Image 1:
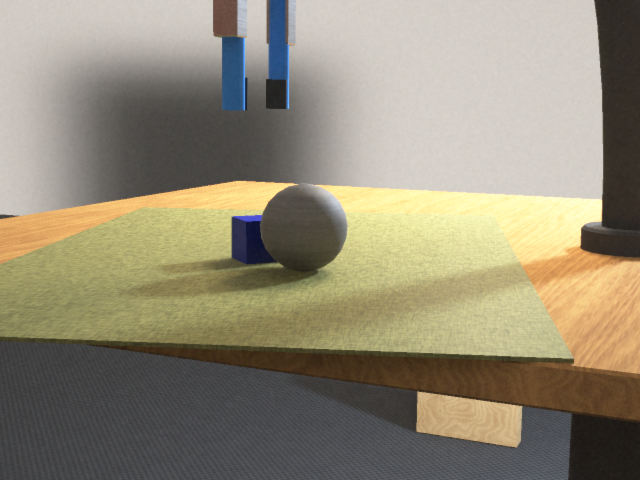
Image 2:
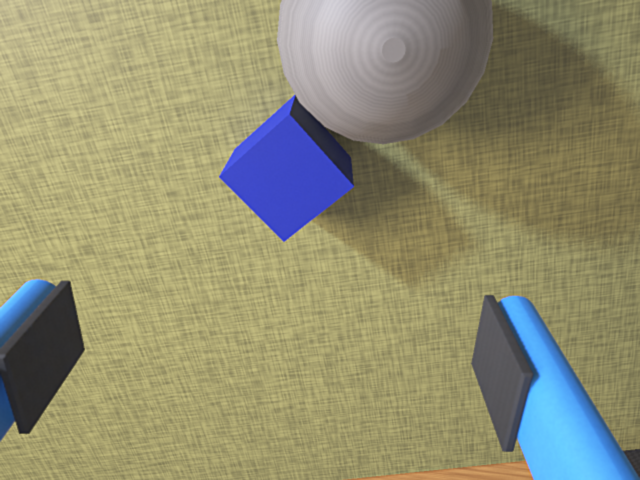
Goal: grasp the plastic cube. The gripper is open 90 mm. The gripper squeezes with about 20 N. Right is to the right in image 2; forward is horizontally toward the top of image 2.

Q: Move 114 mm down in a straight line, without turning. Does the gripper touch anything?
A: No
